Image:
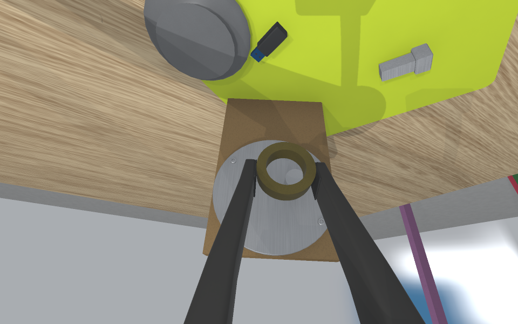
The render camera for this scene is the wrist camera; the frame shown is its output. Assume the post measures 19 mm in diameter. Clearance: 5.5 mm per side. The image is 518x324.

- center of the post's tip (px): (296, 178)
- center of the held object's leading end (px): (284, 174)
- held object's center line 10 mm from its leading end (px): (285, 168)
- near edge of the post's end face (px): (293, 187)
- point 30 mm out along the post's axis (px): (302, 161)
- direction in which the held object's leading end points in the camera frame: [-0.02, 0.49, 0.87]
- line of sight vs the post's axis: 28 degrees
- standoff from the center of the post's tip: 20.2 mm
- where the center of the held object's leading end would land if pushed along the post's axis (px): (281, 184)

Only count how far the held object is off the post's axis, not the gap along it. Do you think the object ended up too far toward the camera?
Yes

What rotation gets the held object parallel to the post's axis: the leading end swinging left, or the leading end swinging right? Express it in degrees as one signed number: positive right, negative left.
0
